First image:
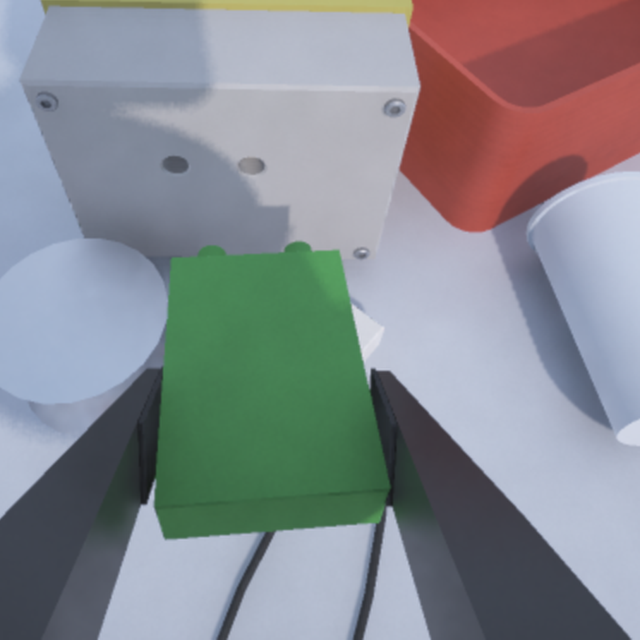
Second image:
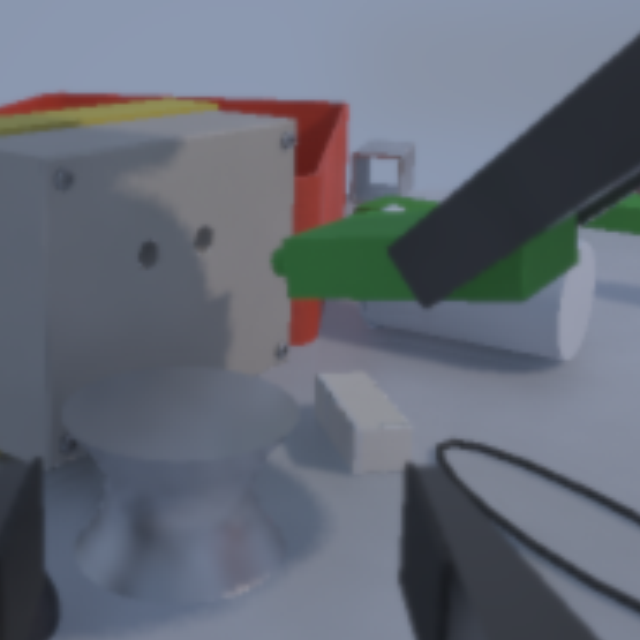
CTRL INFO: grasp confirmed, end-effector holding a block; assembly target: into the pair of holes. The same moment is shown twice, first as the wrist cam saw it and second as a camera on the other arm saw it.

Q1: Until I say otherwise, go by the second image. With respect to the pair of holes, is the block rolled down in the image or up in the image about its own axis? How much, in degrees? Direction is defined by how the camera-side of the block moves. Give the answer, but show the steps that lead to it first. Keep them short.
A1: Across its tip, its midline runs from (297, 240) to (300, 266)
Matched to the pair of holes, that would run from (297, 240) to (300, 266)
So it's rolled about 0°
So: 0°
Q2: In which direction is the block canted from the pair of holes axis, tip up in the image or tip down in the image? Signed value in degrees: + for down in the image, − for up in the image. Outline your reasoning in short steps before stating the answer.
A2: Tip at (299, 253)
50 mm back along its center line: (489, 250)
If it were straight, that would be at (482, 290)
The difference has a component of 40.5 px up in the image
At about 4.44 px/mm, that's 40.5 / 4.44 = 9.1 mm
Its tail end leans asin(9.1 / 50) = 10° that way, so its tip points down in the image
So: 10
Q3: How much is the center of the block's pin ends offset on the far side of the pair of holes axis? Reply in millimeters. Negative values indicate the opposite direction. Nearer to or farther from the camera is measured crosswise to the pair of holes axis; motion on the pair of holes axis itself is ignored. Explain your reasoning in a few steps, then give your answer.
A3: The second image: tip at (299, 253), pair of holes at (178, 247)
The first image: tip at (254, 251), pair of holes at (213, 167)
Let g be the gap along the axis, d the offset away from the second image's camera, and s the offset downward in the second image
s ≈ -5.0 mm
In the second image it looks 30.2 mm out along the axis: 0.77 g + 0.64 d + 0.01 s = 30.2
In the first image it looks 12.3 mm across the axis (right is positive): 0.98 d - 0.18 s = 12.3
Solving: g = 29.6 mm, d = 11.6 mm
So: 11.6
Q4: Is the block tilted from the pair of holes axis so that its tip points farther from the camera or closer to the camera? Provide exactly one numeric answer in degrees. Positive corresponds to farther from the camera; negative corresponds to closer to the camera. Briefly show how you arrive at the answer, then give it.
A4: If it were straight, the block would be seen about 57° from end-on
It's seen about 59° from end-on
Its tail end leans 59 - 57 = 2° farther from the camera, so its tip points closer to the camera
So: -2
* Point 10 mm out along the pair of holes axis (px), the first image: (210, 194)
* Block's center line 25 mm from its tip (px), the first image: (260, 332)
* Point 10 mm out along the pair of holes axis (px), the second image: (207, 254)
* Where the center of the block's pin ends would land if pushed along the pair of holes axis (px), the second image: (209, 235)
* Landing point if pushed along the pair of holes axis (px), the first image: (257, 164)
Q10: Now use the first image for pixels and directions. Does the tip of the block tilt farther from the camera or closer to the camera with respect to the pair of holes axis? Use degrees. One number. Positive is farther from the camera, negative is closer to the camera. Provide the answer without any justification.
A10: 10
